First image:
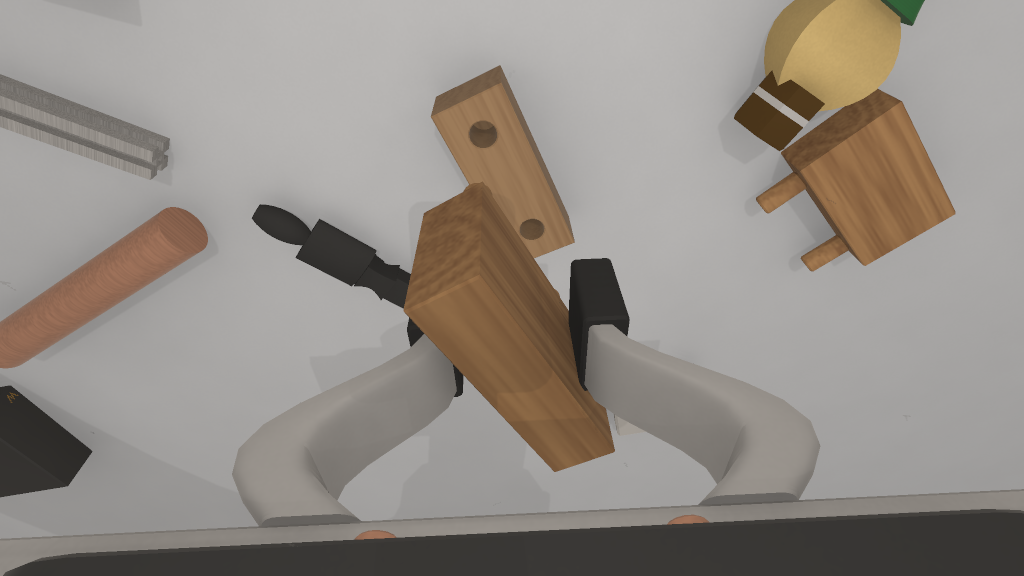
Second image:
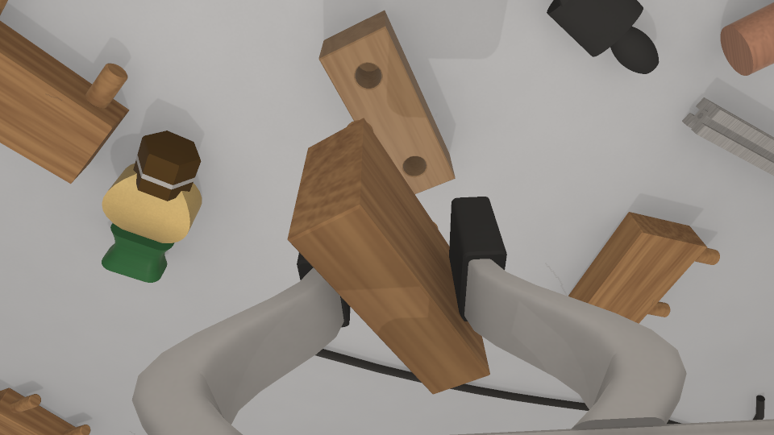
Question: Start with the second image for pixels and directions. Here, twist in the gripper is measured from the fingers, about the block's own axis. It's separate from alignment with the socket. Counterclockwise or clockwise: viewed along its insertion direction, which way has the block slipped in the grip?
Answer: It has slipped counterclockwise in the grip.

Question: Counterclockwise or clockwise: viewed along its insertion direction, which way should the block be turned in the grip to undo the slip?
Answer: It should be turned clockwise in the grip.

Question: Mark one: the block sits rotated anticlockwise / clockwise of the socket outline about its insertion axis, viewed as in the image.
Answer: anticlockwise
